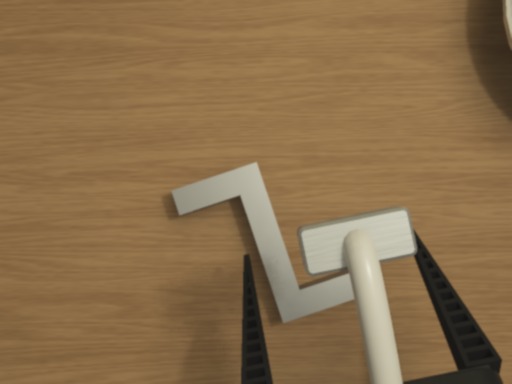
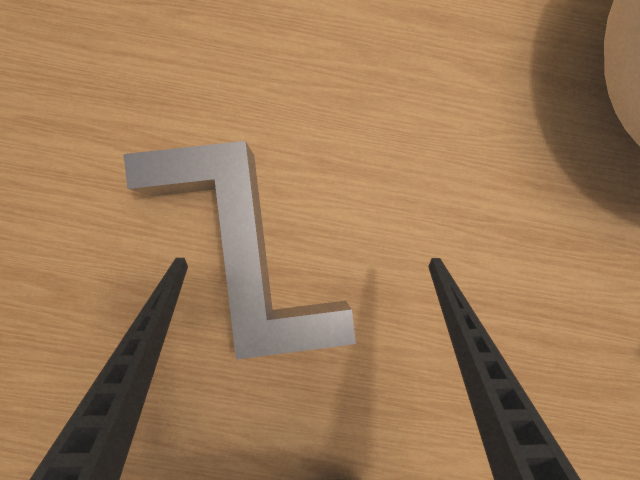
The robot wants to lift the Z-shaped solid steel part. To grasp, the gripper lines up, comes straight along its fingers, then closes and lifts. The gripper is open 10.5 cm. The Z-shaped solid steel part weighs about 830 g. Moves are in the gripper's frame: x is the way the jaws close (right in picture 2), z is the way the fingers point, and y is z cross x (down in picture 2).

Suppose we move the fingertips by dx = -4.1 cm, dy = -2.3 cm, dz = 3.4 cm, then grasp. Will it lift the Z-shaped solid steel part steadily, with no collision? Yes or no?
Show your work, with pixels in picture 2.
Open fingertips: (100, 170) and (334, 172)
Their height above the table: 5.4 cm
Way in: clear.
Between the pads: nothing. They close 3.5 cm to the side of it.
Answer: No
